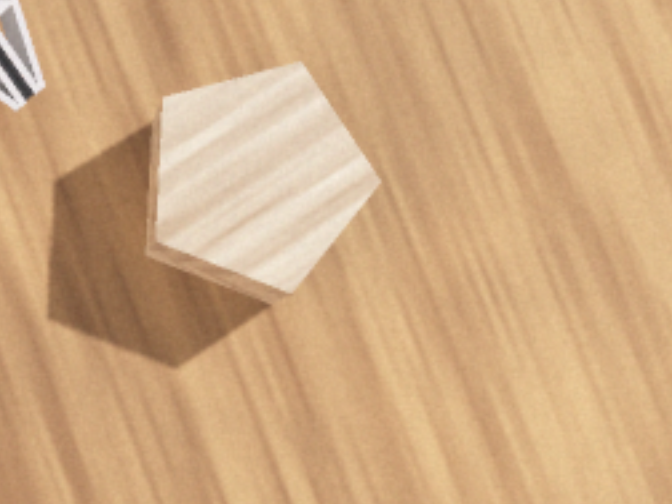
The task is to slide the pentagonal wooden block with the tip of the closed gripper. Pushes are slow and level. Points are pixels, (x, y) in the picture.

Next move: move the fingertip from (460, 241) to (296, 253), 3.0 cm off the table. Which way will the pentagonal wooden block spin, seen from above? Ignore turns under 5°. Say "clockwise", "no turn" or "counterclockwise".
clockwise
